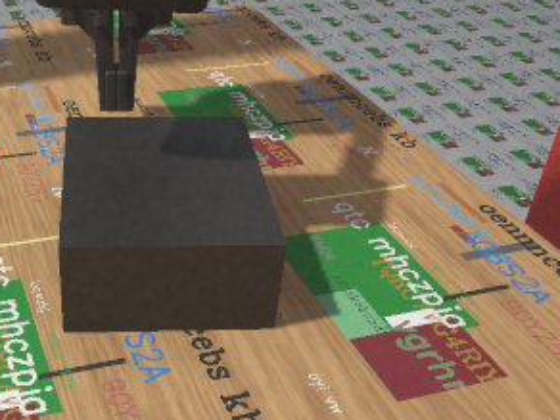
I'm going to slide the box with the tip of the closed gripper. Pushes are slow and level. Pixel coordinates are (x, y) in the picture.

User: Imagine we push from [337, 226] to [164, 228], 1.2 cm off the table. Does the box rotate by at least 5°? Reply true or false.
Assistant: false
